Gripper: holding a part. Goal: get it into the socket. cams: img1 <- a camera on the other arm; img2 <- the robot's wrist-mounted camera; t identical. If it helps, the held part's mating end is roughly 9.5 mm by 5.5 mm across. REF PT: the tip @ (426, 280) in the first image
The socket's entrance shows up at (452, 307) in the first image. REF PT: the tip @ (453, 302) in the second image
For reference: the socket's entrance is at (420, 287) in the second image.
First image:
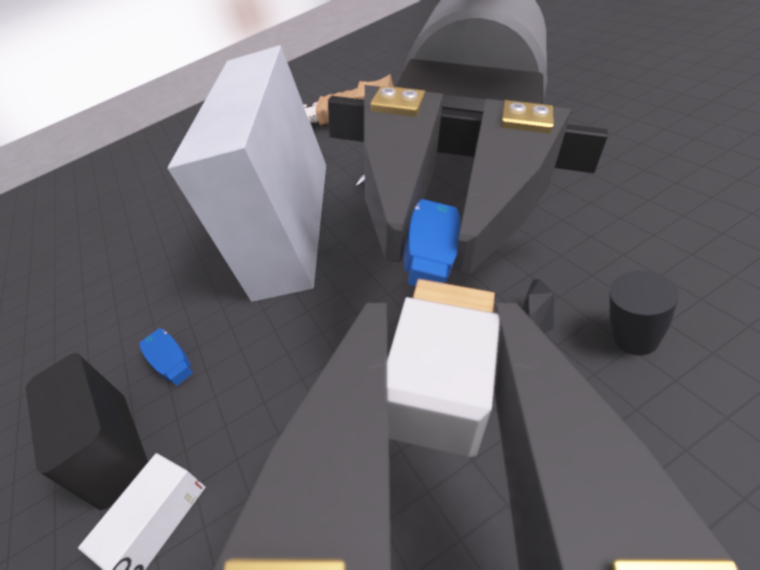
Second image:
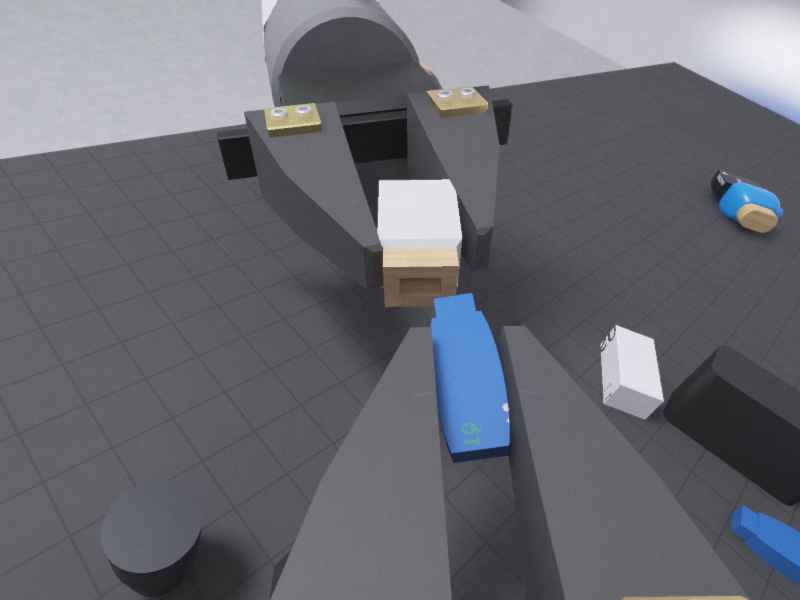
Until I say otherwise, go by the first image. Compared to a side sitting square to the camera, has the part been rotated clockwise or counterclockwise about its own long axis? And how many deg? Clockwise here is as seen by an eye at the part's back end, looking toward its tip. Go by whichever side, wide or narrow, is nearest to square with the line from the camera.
7° counterclockwise
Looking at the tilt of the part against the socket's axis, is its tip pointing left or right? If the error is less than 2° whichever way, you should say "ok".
Right
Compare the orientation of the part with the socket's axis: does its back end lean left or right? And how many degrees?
4° left
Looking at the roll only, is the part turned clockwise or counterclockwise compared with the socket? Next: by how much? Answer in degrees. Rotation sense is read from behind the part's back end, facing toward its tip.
8° counterclockwise
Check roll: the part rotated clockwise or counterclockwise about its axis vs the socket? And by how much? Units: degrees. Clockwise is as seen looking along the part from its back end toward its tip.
8° counterclockwise
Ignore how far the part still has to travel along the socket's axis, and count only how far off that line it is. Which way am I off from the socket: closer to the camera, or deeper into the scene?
Closer to the camera.
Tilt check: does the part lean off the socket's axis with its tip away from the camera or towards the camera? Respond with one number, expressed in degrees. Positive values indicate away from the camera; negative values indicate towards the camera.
-6
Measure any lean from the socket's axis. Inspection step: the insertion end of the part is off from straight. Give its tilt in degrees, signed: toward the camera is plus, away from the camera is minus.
6°
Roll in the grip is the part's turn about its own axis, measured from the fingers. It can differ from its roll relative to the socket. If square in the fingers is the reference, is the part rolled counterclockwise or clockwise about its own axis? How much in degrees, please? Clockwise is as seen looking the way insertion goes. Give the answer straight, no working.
8° counterclockwise
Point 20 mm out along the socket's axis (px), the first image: (461, 259)
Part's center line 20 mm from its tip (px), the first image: (432, 241)
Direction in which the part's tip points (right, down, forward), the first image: [-0.16, 0.60, -0.79]
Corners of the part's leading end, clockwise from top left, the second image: (434, 298), (471, 293), (472, 305), (436, 310)
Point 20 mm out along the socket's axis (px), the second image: (423, 348)
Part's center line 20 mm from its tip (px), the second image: (466, 372)
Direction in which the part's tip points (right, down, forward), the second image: [-0.08, -0.80, 0.60]
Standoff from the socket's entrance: 0.7 cm
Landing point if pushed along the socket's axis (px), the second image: (451, 282)
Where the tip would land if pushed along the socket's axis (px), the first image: (422, 297)
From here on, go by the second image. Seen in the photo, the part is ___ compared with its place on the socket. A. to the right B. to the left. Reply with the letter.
A
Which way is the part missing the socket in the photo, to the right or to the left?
It's missing it to the right.
